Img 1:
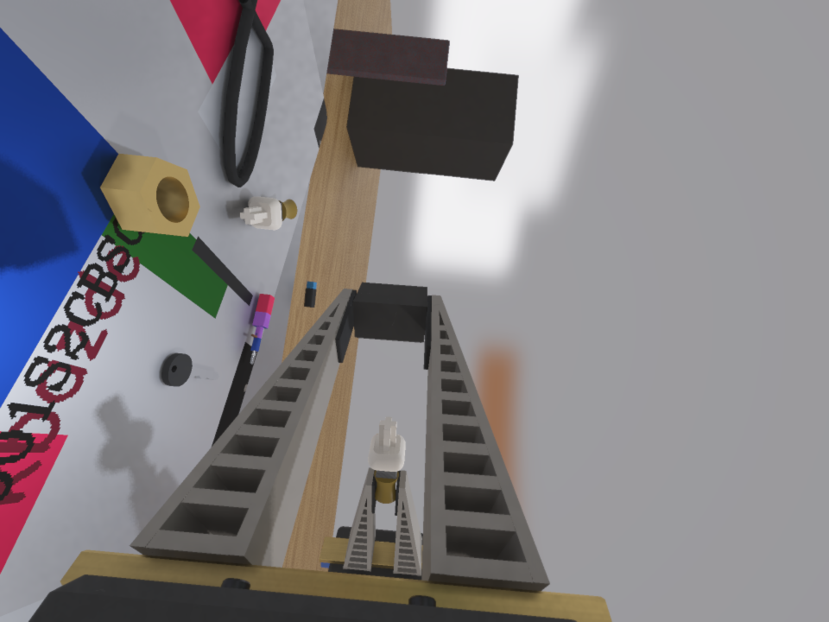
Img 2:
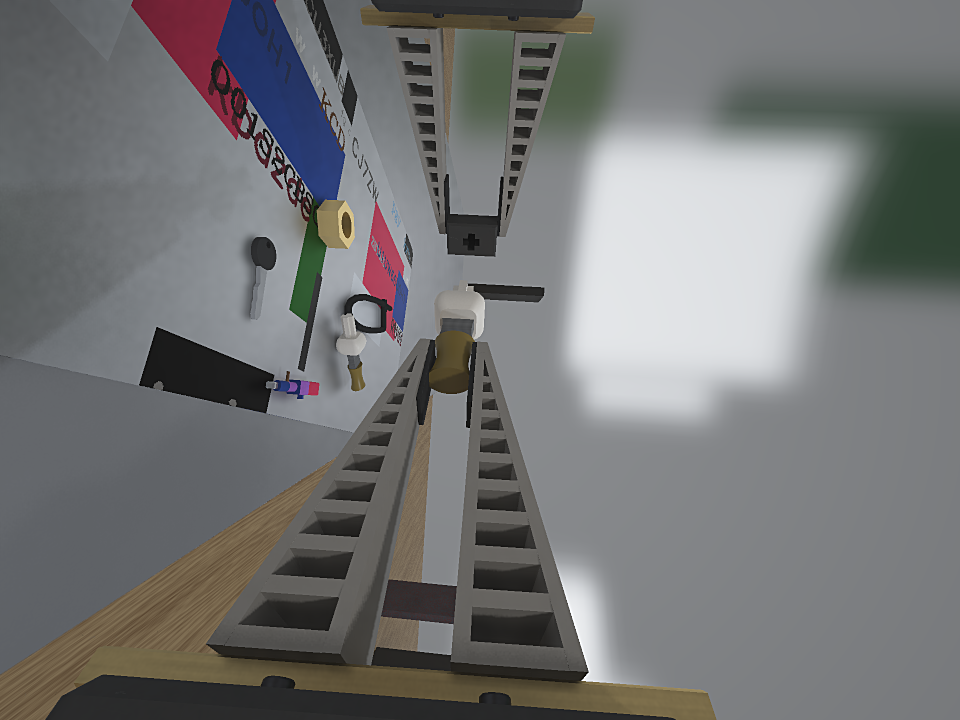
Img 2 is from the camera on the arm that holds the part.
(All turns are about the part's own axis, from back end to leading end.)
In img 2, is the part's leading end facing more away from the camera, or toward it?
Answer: Away
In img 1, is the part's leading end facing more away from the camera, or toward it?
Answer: Toward
